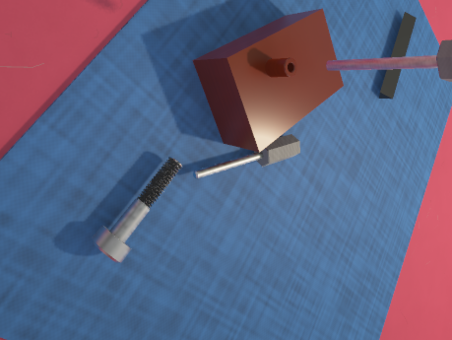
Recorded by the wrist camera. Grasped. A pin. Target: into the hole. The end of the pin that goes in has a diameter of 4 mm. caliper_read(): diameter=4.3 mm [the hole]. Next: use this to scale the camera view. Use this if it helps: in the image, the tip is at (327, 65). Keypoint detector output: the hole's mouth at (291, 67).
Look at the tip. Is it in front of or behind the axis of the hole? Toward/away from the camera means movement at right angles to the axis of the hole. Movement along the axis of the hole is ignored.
In front
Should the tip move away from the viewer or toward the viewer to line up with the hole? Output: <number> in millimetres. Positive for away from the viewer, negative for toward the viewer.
2.4
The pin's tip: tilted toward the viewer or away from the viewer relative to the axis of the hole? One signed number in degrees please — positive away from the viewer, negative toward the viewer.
0
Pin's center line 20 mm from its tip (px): (374, 63)
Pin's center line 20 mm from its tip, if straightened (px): (374, 64)
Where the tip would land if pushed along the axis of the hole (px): (287, 66)
